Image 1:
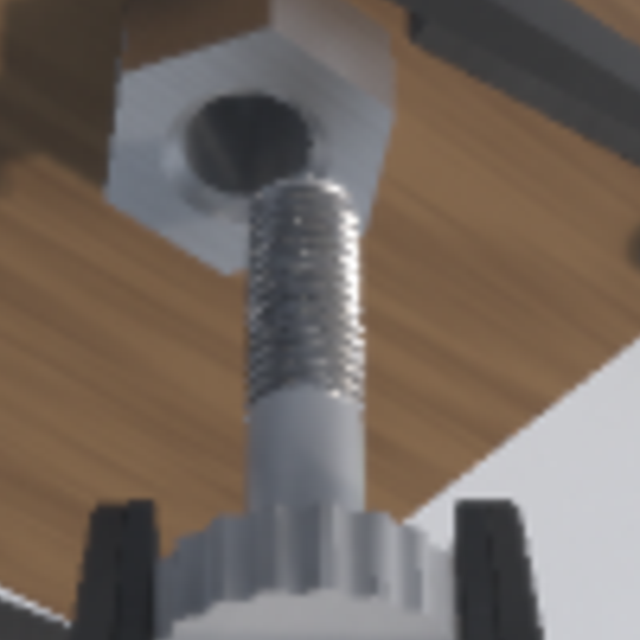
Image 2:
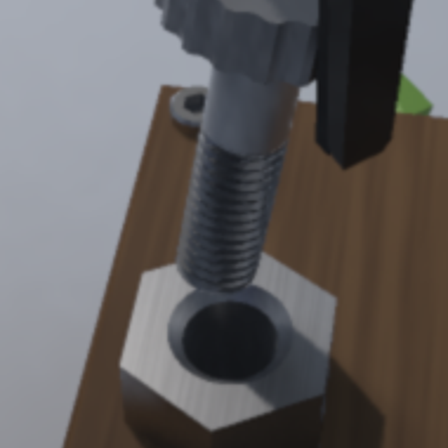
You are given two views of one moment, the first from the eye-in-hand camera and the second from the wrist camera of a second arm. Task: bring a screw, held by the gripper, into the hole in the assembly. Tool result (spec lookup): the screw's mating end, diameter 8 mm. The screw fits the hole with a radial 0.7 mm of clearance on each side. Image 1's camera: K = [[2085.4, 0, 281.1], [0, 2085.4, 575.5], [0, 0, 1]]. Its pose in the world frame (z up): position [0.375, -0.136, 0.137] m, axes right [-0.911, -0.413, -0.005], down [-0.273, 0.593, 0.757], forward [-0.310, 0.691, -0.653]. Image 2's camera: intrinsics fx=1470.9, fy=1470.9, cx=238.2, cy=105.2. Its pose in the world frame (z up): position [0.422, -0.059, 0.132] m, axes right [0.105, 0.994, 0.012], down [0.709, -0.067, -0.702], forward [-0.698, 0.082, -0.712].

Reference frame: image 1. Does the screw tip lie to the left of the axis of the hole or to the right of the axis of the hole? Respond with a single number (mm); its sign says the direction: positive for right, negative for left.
3.9

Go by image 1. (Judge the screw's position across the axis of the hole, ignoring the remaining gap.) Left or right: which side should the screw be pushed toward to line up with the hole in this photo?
left

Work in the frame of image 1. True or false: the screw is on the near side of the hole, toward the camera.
False

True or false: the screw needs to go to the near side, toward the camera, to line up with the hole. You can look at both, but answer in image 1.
True

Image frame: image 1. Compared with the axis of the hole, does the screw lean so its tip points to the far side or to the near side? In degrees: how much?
10° to the near side
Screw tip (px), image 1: [301, 211]
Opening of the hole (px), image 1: [247, 157]
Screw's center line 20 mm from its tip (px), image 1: [304, 447]
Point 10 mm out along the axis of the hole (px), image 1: [244, 249]
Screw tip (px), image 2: [216, 266]
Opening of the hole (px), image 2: [230, 331]
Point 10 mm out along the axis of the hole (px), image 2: [231, 266]
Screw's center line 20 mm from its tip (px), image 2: [250, 107]
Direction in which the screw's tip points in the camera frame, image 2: [-0.16, 0.76, 0.63]
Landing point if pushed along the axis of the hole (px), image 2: [216, 299]
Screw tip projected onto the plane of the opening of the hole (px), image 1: [301, 165]
